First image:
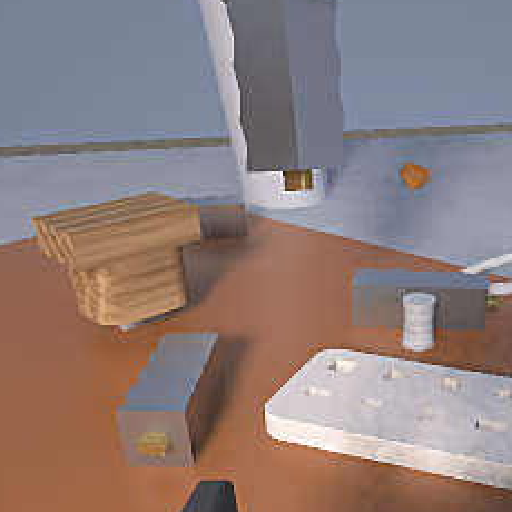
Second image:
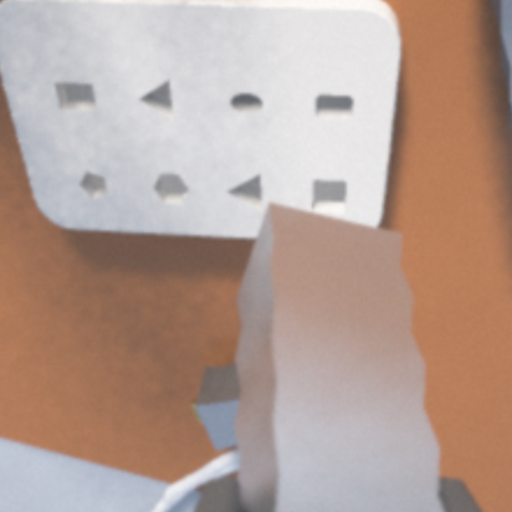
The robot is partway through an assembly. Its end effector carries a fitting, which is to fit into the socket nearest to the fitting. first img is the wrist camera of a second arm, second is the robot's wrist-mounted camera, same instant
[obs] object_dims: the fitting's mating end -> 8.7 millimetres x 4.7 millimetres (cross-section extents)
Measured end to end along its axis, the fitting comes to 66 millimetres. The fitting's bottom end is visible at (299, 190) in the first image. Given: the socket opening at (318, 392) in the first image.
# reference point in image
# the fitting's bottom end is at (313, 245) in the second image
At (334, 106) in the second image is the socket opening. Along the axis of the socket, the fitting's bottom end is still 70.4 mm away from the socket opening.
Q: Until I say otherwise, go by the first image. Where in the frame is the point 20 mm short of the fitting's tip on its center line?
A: (291, 114)
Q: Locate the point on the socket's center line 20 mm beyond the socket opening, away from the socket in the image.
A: (315, 341)
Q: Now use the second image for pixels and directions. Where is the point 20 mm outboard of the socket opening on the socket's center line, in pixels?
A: (329, 143)
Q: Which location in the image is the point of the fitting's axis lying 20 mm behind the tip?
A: (320, 333)
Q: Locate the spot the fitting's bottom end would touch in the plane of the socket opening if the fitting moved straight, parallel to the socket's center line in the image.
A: (334, 83)
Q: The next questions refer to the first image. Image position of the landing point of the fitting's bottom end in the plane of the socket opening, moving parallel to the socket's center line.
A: (312, 399)
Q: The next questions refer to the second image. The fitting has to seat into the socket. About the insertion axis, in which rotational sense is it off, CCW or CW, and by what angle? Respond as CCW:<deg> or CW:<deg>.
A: CW:17
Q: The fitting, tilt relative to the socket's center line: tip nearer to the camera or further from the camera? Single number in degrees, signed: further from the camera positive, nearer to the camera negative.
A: -9
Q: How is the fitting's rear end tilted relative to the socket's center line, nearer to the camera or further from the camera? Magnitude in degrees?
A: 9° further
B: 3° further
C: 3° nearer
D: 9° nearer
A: A
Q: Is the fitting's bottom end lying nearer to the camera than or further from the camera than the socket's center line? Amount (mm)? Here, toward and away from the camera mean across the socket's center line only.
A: nearer, 5.0 mm
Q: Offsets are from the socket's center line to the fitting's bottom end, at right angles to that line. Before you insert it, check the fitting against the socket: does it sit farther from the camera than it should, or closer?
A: Closer
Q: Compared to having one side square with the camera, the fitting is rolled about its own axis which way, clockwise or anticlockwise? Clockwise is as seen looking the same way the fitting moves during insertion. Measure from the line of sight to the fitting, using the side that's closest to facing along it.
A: clockwise
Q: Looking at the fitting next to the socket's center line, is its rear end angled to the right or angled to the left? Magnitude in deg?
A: right, 8°
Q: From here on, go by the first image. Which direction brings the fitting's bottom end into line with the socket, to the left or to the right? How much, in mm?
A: right, 2.1 mm
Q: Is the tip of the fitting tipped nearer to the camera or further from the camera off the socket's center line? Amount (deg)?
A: nearer, 11°
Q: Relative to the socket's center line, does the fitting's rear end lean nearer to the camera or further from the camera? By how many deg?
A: further, 11°
